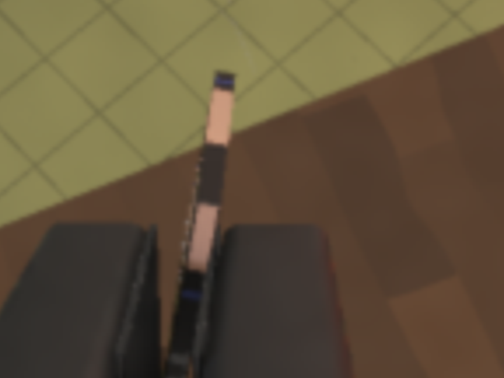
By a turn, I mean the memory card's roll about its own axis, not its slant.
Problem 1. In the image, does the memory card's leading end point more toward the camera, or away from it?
Away
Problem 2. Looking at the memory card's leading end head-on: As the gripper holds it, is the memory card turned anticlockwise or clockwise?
Anticlockwise
